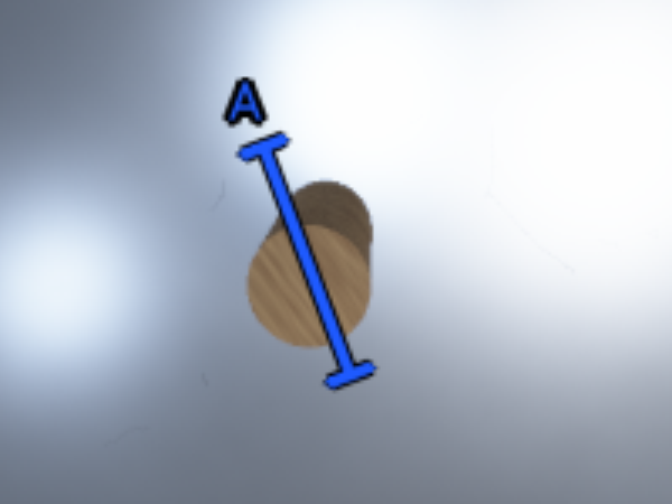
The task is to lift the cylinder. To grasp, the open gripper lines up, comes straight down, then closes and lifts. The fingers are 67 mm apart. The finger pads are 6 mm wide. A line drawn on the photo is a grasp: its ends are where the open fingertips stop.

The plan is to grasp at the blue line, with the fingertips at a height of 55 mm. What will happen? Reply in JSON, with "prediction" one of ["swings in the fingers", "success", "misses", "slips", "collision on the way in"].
{"prediction": "success"}
